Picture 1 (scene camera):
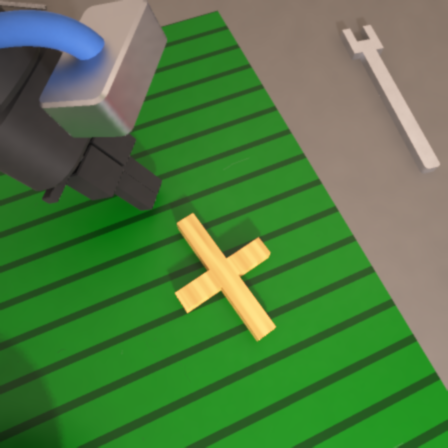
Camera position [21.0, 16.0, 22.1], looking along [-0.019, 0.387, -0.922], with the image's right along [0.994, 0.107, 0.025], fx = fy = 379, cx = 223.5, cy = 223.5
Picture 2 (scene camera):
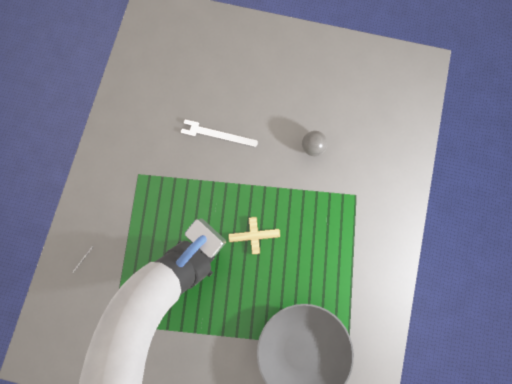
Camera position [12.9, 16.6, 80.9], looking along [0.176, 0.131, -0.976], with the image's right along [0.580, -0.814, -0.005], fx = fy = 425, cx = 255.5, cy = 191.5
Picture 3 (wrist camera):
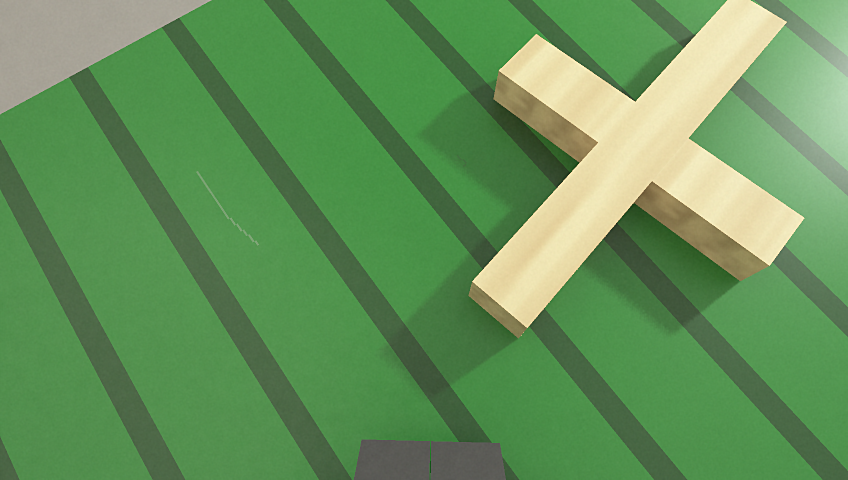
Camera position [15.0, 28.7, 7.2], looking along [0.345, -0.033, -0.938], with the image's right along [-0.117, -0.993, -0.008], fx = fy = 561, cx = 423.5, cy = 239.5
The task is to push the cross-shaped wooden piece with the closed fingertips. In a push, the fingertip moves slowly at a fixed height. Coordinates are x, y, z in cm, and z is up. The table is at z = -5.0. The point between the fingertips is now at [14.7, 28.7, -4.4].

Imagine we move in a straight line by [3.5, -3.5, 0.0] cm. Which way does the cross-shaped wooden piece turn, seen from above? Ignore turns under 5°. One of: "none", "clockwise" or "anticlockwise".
none
